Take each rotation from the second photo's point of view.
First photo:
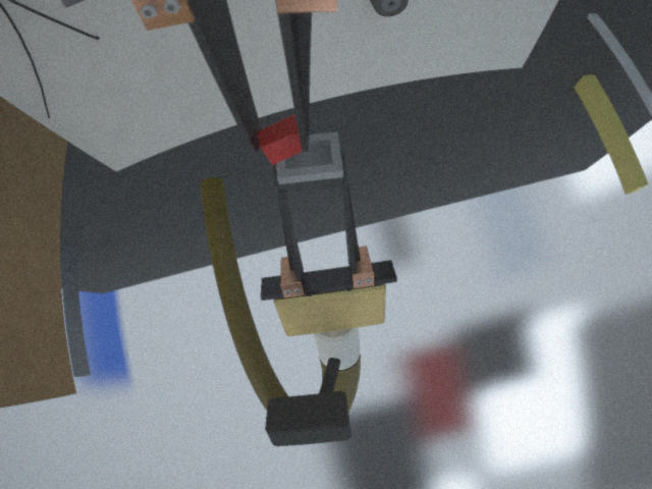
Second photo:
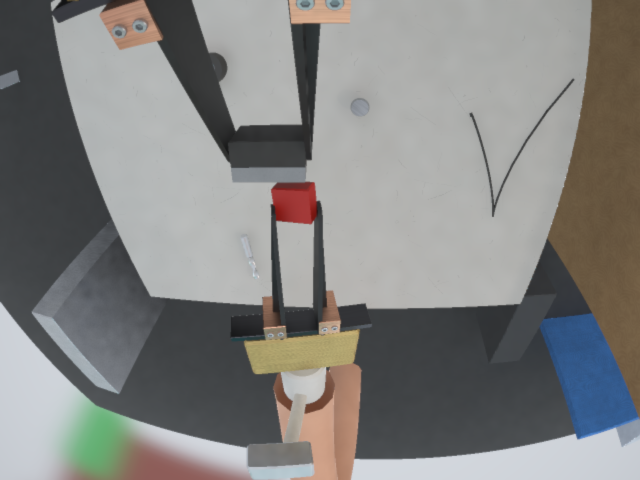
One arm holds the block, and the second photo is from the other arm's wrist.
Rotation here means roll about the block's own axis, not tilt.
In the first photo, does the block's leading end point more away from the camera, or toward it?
Away
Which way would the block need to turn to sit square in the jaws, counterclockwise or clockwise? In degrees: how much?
26° counterclockwise
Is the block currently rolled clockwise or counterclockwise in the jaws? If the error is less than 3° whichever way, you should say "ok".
Clockwise
